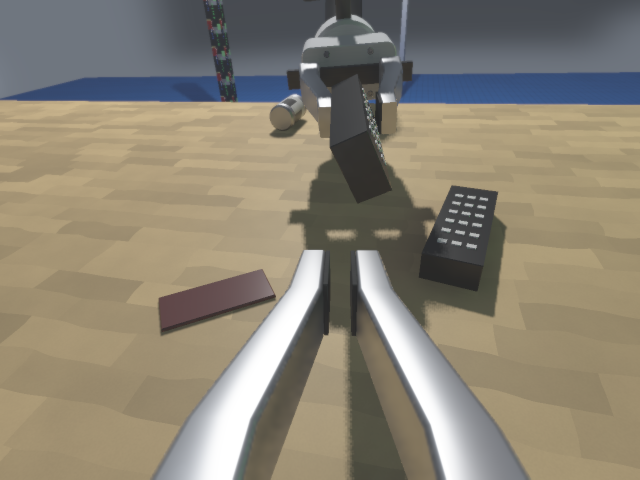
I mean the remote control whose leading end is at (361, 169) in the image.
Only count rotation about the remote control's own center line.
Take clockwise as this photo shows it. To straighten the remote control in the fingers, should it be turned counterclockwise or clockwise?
Clockwise
